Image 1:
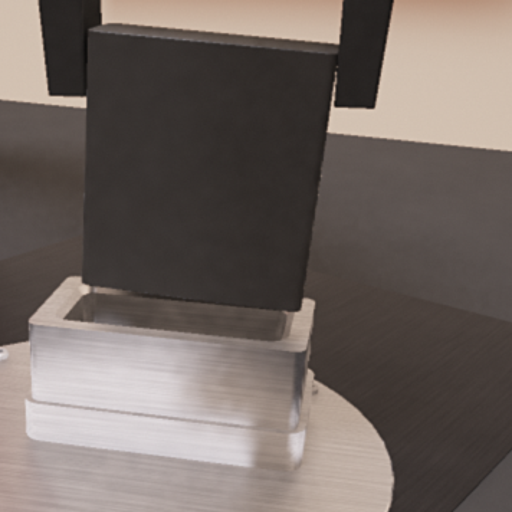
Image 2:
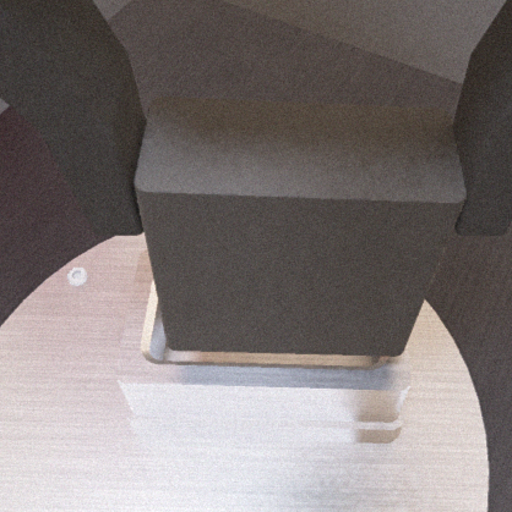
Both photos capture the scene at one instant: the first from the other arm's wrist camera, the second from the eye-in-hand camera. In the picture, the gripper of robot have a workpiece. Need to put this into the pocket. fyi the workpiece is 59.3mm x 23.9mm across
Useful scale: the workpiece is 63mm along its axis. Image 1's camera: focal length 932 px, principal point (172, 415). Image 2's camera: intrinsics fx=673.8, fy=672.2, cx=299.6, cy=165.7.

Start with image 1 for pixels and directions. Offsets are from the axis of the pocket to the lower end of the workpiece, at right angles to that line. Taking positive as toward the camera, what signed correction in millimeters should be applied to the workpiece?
-4.7 mm
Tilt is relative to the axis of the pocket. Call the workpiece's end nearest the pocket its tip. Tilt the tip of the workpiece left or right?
Right
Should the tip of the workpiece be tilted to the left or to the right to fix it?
The tip should be tilted to the right.
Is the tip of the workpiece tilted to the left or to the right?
The tip is tilted to the left.
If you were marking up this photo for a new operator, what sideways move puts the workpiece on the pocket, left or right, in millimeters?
Left, 4.9 mm
